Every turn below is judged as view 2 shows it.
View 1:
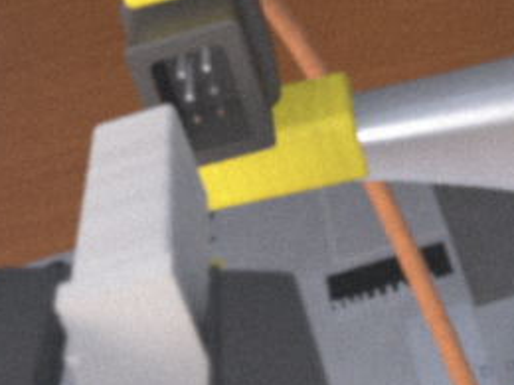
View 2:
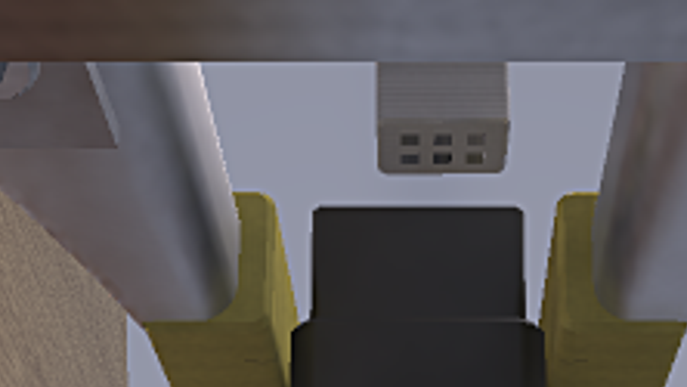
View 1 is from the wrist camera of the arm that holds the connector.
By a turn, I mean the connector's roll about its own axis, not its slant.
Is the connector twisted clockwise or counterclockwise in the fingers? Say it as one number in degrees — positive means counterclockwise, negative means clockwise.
-19
